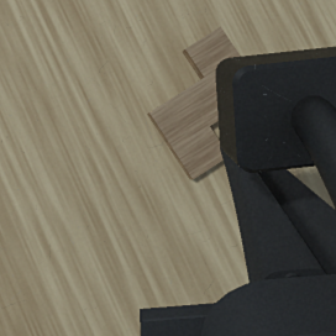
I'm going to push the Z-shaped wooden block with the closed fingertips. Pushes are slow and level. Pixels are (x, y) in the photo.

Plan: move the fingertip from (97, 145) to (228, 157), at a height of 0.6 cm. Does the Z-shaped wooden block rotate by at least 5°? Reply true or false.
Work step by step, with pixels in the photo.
In the photo, it goes mostly right.
The center of mass is at (205, 102).
The push's line passes below the center of mass.
Pushing right, below the center of mass, turns it counterclockwise.
Answer: true
